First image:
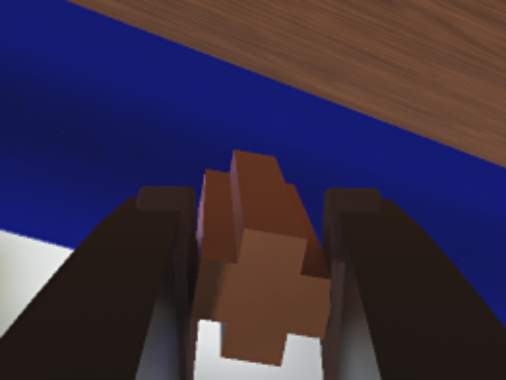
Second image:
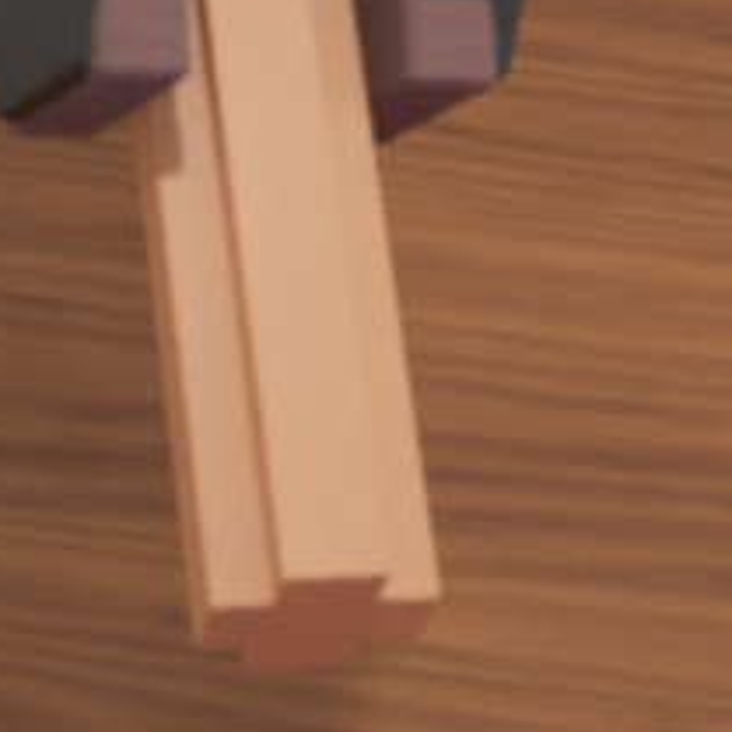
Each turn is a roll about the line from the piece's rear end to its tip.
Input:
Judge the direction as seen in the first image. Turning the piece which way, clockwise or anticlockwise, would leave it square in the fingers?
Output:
Anticlockwise
